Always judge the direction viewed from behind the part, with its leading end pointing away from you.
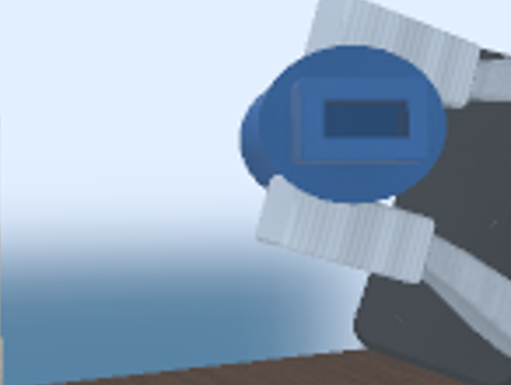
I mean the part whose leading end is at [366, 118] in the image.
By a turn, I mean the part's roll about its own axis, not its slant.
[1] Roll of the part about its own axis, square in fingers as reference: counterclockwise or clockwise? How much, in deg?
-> Clockwise, 16.0°
